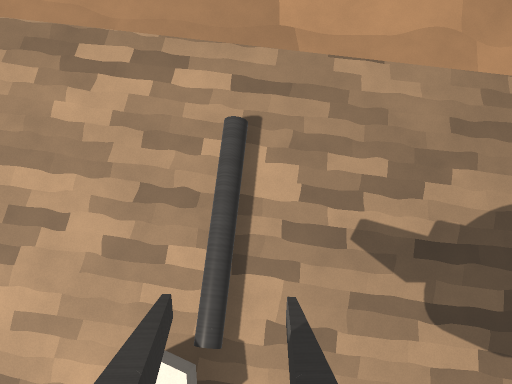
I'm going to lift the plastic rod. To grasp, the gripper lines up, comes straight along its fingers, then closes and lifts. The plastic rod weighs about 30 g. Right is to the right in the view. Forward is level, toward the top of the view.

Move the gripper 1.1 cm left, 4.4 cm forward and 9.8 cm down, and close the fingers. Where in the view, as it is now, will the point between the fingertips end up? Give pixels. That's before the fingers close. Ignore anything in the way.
(223, 234)

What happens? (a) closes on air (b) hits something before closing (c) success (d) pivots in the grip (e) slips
c

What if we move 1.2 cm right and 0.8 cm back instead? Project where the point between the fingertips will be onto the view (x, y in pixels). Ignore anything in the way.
(260, 329)

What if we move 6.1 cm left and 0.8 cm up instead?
(57, 306)

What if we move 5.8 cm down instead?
(236, 306)

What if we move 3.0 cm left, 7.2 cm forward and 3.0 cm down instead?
(175, 155)

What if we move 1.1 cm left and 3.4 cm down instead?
(209, 306)

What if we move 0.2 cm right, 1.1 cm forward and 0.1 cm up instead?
(234, 277)

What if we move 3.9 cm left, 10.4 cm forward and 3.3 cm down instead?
(162, 99)
